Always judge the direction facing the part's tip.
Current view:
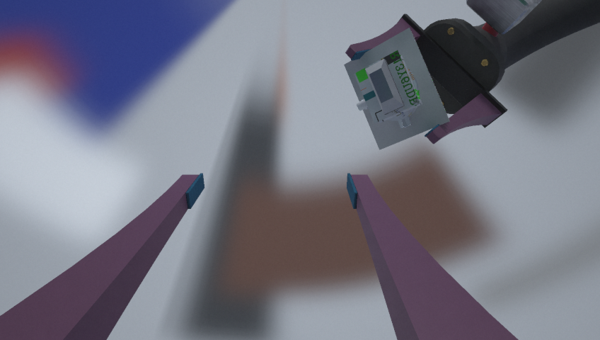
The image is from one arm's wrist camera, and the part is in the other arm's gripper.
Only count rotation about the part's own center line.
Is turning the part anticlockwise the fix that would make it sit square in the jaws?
yes
